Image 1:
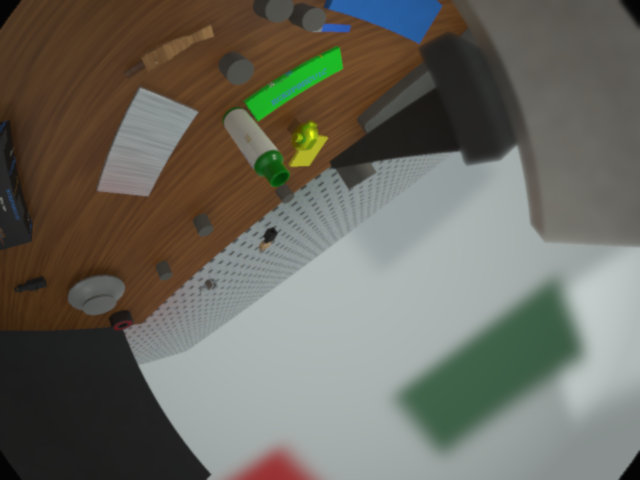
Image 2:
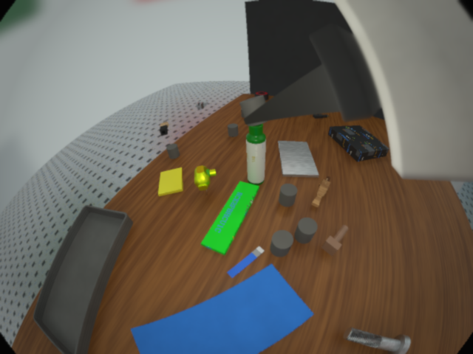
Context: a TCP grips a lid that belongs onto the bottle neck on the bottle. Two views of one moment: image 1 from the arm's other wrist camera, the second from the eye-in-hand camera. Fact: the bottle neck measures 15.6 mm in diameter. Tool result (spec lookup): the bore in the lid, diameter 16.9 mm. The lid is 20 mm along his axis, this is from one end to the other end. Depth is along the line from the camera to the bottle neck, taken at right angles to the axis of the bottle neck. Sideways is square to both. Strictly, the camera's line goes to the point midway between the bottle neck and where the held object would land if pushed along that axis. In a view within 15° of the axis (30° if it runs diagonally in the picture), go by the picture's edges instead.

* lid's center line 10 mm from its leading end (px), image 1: (353, 167)
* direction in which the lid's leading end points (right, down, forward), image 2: [0.34, 0.82, 0.46]
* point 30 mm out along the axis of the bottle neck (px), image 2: (255, 97)
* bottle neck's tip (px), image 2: (255, 124)
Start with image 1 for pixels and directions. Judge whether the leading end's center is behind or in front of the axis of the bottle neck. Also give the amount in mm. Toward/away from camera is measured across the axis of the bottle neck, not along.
11.3 mm in front
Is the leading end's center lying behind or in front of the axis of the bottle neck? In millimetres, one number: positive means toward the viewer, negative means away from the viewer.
11.3
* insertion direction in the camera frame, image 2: [0.07, 0.75, 0.66]
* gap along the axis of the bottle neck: 21.9 mm
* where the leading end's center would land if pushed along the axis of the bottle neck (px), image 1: (323, 131)
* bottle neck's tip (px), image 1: (280, 179)
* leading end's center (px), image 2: (259, 121)
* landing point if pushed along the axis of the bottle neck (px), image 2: (259, 144)
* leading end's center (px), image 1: (344, 153)
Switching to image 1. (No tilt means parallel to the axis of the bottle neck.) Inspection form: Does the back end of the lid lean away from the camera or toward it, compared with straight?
The back end leans 19° away from the camera.
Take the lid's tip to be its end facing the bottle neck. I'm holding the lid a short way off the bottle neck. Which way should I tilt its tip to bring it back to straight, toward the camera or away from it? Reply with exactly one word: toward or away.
away
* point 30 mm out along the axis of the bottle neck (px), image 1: (304, 211)
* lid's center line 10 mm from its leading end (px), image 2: (255, 110)
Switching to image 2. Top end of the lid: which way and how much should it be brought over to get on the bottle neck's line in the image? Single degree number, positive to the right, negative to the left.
17°
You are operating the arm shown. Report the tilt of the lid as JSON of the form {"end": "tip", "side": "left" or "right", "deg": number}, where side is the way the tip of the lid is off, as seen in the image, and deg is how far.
{"end": "tip", "side": "right", "deg": 17}
